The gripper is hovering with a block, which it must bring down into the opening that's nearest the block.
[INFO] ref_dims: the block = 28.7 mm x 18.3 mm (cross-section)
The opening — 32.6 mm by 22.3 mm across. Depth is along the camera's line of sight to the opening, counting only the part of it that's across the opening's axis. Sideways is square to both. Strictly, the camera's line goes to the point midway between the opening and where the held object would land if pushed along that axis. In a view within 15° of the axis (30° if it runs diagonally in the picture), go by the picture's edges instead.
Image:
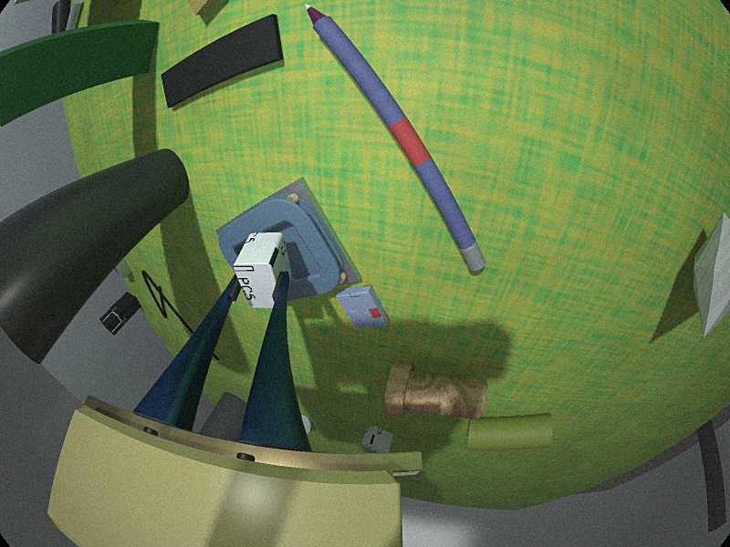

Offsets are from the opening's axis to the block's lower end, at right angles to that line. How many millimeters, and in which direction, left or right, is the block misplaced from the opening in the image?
6.8 mm, left
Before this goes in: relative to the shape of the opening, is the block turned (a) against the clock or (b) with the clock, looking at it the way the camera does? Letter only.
b
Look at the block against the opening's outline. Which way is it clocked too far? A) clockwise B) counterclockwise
A
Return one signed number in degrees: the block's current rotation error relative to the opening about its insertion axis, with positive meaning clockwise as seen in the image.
29
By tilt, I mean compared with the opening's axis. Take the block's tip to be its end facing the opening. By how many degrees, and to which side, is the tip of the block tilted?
15° to the left
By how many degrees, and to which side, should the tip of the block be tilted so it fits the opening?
15° to the right
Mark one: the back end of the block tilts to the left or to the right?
right
